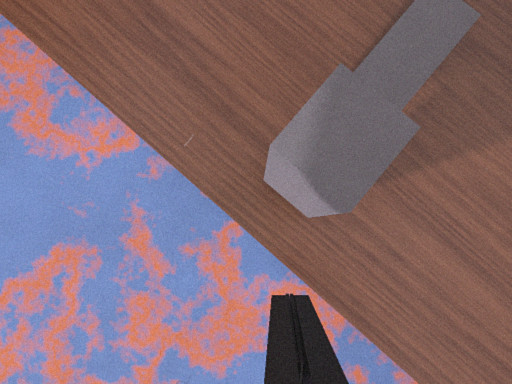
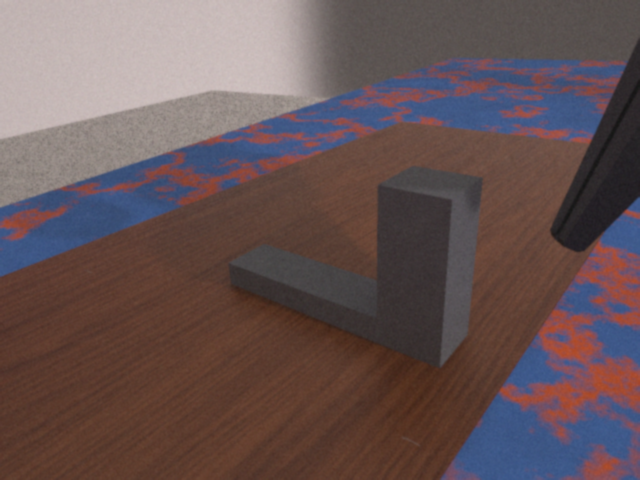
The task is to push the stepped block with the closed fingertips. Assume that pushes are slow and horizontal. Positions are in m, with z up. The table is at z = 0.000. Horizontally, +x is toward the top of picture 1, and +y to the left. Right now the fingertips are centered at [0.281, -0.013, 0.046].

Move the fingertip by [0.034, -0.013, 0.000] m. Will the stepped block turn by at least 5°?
No

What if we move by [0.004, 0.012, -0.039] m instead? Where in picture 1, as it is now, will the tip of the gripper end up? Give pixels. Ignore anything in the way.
[249, 270]

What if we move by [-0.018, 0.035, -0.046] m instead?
[195, 321]

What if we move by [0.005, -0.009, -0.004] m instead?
[318, 283]
